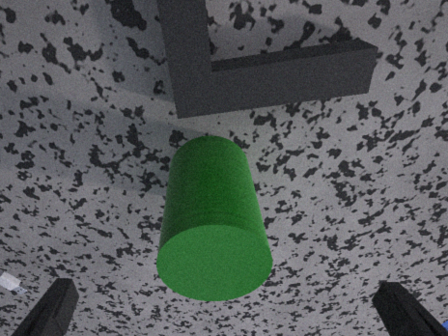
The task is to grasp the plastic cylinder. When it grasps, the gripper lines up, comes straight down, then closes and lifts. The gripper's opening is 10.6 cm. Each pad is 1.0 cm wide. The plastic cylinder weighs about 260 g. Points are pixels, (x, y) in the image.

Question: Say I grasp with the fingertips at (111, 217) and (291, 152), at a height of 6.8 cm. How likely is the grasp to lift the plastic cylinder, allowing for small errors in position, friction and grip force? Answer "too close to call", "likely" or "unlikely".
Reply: unlikely
